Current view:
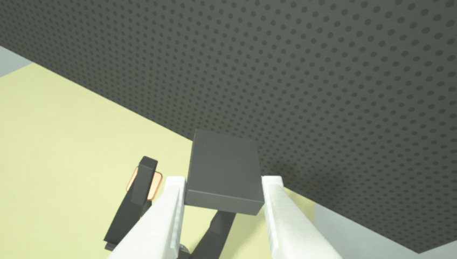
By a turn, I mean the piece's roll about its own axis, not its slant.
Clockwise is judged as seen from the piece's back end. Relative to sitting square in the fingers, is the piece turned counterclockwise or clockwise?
Clockwise

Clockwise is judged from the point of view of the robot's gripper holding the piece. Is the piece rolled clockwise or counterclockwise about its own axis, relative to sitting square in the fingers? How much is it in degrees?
Clockwise, 16°

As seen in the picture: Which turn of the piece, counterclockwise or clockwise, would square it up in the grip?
Counterclockwise
